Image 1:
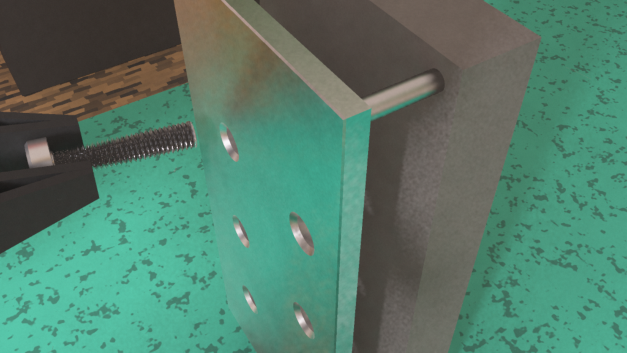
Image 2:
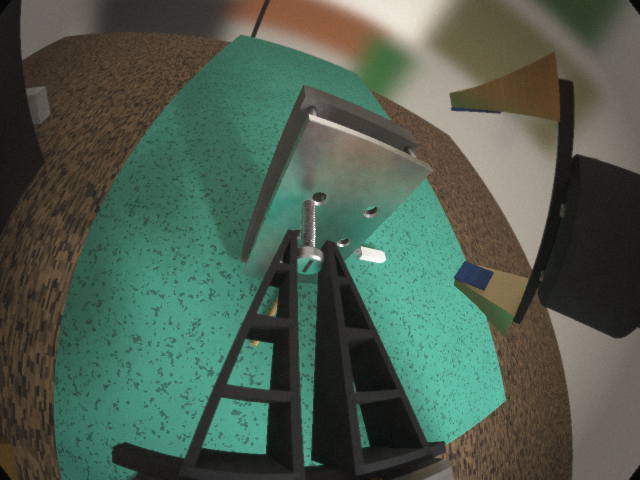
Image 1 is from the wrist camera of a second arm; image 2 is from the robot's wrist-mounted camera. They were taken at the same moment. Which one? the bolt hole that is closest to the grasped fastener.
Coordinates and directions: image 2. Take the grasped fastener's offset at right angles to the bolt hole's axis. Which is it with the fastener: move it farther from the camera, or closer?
Move it farther from the camera, 4 mm.

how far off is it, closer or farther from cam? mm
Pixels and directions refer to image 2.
closer, 4 mm

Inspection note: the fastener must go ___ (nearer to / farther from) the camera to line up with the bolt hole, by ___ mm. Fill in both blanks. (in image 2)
Farther from, 4 mm

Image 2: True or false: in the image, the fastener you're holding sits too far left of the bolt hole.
True

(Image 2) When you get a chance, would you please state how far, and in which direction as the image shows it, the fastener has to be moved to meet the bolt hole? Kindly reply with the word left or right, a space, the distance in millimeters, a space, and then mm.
right 7 mm

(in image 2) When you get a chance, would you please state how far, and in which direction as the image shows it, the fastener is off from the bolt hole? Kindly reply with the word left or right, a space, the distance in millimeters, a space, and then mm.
left 7 mm

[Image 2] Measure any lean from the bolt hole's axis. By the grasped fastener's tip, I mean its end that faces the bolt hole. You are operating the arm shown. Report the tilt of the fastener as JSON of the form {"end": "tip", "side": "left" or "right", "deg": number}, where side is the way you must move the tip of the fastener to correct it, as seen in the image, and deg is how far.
{"end": "tip", "side": "left", "deg": 4}

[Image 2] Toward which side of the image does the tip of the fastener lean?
Right

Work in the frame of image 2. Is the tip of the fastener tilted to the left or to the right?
The tip is tilted to the right.

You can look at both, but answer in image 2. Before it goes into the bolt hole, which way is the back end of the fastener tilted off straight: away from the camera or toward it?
The back end is tilted 7° toward the camera.

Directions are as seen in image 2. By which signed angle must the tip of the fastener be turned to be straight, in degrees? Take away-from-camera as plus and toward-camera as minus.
-7°
